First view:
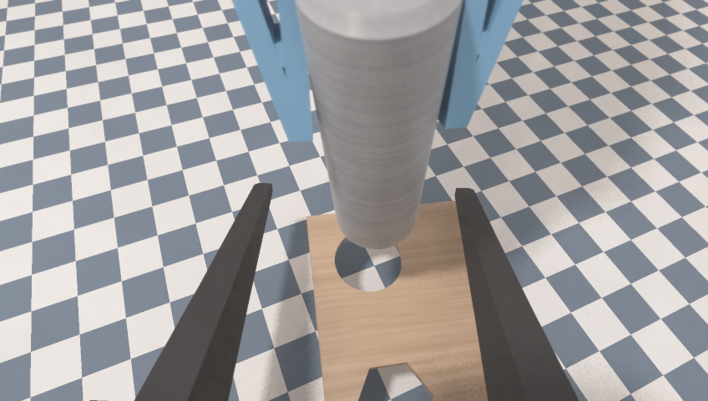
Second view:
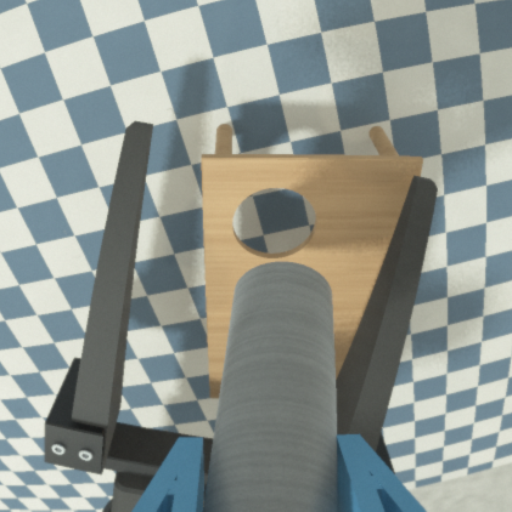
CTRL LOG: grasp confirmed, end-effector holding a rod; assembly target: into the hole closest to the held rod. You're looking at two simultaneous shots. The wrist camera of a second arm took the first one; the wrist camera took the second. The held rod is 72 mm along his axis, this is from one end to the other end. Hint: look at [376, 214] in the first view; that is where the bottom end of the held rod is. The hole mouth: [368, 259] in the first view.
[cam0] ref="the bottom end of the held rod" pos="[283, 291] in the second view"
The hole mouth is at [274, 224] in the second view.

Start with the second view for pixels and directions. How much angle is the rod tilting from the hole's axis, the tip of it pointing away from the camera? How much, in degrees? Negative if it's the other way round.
-4
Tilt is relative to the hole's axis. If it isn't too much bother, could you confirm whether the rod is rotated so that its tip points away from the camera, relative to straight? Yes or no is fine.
No
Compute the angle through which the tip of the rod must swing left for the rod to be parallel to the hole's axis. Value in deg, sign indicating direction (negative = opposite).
6
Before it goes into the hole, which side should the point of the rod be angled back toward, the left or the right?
It should be angled back toward the left.
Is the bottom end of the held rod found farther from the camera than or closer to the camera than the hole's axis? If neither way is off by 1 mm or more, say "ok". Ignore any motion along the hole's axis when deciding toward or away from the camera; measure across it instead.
ok
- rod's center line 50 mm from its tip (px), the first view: [377, 88]
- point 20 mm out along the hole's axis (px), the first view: [373, 229]
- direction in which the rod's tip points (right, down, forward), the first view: [0.05, 0.48, 0.88]
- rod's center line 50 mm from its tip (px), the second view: [271, 491]
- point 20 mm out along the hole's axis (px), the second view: [279, 269]
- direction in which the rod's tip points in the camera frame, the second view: [0.10, -0.59, 0.80]
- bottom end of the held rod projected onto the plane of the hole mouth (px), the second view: [275, 224]
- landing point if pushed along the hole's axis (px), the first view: [369, 259]
